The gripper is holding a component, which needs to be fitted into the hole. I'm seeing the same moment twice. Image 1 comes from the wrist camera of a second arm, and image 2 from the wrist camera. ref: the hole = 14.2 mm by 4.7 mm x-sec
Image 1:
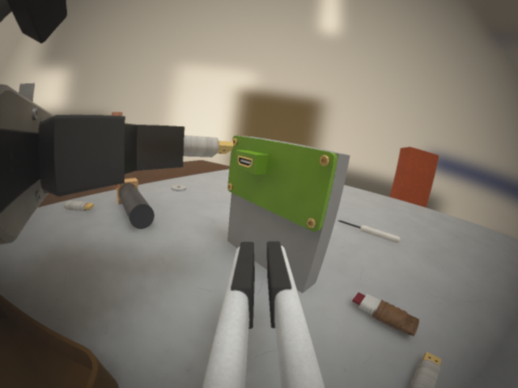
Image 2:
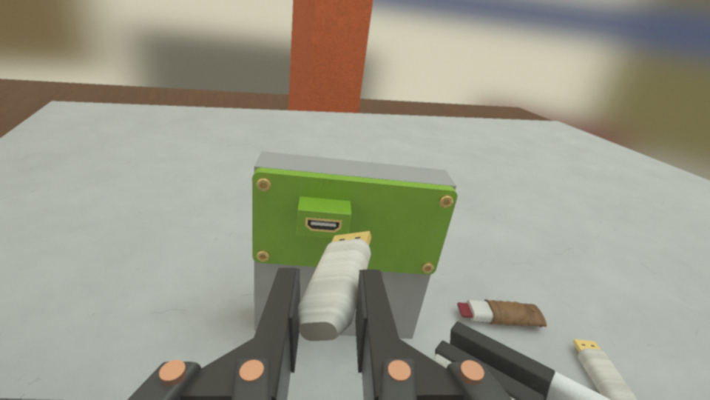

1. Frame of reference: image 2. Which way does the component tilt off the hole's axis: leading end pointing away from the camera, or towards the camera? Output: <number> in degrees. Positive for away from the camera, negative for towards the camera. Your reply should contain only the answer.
2
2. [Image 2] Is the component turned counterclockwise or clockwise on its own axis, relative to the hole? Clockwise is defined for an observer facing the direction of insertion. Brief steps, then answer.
Across its leading end, its midline runs from (336, 240) to (371, 235)
Matched to the hole, that would run from (335, 234) to (371, 242)
So it's rolled about 22° counterclockwise
Answer: counterclockwise
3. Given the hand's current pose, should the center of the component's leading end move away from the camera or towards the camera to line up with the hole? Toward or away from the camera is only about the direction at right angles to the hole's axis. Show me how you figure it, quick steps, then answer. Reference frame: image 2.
Image 2: leading end at (353, 238), hole at (323, 225)
Image 1: leading end at (228, 148), hole at (244, 161)
Let g be the gap along the axis, d the offset away from image 2's camera, and s the offset to the right in image 2
s ≈ 12.4 mm
In image 2 it looks 4.4 mm out along the axis: 0.53 g + 0.84 d - 0.06 s = 4.4
In image 1 it looks 9.6 mm out along the axis: 0.76 g + 0.05 d - 0.65 s = 9.6
Solving: g = 23.8 mm, d = -8.9 mm
Answer: away
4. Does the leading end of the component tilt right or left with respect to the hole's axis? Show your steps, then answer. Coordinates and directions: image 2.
Leading end at (353, 238)
30 mm back along its center line: (334, 288)
If it were straight, that would be at (358, 292)
The difference has a component of 23.5 px left
At about 3.23 px/mm, that's 23.5 / 3.23 = 7.3 mm
Its back end leans asin(7.3 / 30) = 14° that way, so its leading end points right
Answer: right
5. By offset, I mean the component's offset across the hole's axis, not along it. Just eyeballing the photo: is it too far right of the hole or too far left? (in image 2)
It's too far right.
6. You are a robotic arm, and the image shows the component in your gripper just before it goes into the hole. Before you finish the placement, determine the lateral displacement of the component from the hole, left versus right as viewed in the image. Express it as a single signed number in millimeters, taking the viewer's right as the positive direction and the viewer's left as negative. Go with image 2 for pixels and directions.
+12.4 mm
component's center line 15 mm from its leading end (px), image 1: (205, 147)
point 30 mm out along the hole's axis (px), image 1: (209, 162)
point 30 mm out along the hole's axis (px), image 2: (321, 267)
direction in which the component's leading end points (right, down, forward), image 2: [0.19, -0.43, 0.88]
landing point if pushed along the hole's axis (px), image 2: (351, 207)
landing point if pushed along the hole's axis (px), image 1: (256, 149)
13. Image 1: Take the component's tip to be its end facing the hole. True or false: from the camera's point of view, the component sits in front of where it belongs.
True
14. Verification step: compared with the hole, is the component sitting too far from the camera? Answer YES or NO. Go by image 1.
NO
